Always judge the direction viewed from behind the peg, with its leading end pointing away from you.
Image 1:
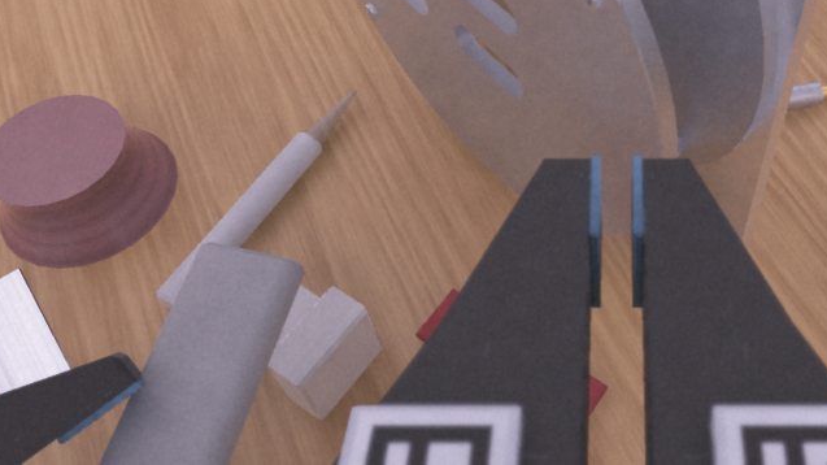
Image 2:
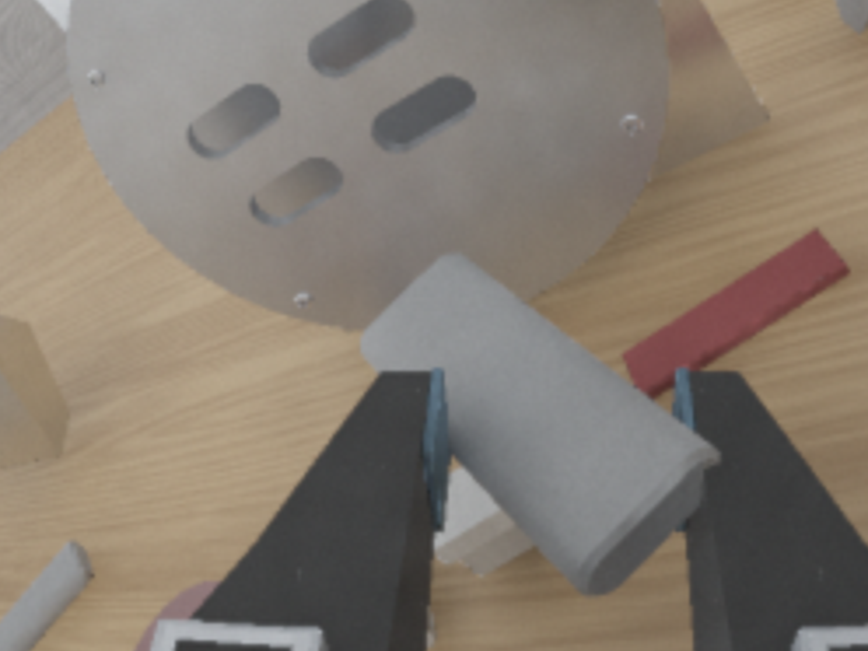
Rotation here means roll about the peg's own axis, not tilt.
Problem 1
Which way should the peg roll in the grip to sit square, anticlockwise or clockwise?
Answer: clockwise
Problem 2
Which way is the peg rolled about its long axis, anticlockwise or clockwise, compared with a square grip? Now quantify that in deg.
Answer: anticlockwise, 33.5 degrees
